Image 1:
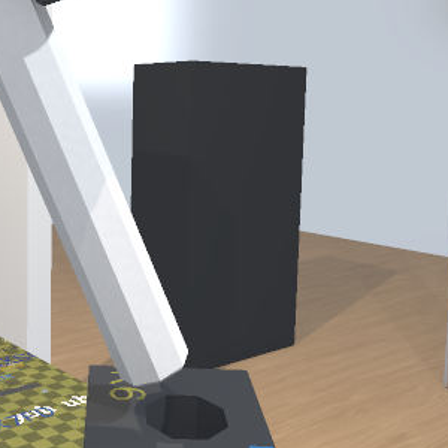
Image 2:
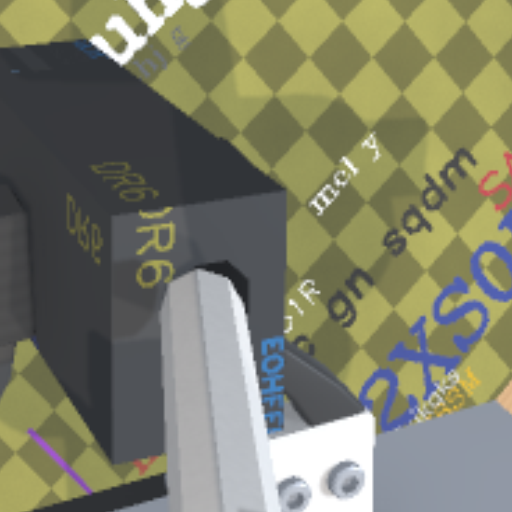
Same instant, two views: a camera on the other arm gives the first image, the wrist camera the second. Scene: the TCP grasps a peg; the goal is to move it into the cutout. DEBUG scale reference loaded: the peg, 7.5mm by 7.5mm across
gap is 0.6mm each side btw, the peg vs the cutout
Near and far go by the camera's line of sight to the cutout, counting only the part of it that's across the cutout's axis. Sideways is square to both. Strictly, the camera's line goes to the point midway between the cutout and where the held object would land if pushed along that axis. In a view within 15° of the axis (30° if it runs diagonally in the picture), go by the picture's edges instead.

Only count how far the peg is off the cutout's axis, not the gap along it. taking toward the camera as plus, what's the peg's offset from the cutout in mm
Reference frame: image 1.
-2.0 mm

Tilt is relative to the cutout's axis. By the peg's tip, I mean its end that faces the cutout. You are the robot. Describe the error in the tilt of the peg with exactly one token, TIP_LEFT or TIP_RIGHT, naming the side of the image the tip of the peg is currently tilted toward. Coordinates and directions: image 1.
TIP_RIGHT

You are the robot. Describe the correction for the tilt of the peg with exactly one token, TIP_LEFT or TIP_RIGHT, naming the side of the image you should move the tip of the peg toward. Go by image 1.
TIP_LEFT

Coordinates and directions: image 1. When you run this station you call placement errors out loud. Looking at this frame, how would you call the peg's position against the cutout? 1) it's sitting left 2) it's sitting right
1
